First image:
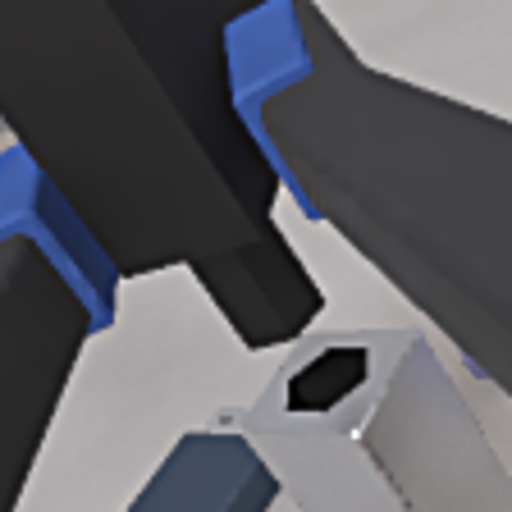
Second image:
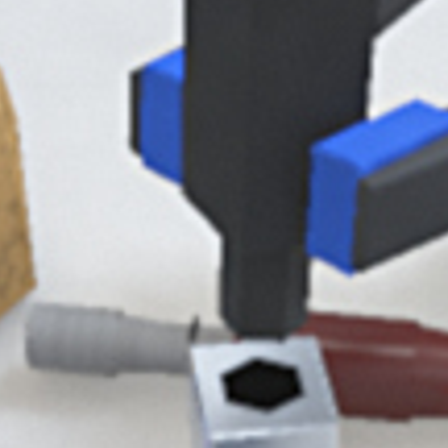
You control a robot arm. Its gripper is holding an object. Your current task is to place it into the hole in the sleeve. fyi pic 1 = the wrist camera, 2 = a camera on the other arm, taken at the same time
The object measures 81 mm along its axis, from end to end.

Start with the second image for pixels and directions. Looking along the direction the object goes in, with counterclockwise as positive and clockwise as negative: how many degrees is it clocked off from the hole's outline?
18°
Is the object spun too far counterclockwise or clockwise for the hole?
Counterclockwise
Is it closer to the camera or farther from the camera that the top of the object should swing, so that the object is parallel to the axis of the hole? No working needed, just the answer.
closer
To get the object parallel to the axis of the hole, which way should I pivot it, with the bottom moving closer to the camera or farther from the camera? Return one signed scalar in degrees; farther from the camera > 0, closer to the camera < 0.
3
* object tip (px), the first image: (282,316)
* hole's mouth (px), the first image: (327,379)
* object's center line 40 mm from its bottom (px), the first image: (74,9)
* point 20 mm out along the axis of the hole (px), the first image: (235,244)
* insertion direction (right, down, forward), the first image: [0.52, 0.82, 0.24]
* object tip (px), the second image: (262,320)
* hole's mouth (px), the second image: (262,384)
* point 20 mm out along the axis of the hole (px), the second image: (262,250)
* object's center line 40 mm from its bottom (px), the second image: (278,19)
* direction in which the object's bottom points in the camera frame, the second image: [-0.03, 0.88, 0.47]
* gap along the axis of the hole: 9.8 mm
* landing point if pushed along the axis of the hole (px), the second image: (262,385)
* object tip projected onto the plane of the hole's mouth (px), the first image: (326,379)
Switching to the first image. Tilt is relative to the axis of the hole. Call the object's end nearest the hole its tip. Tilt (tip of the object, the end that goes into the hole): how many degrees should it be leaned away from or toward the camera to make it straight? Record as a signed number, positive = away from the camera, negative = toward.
-4°
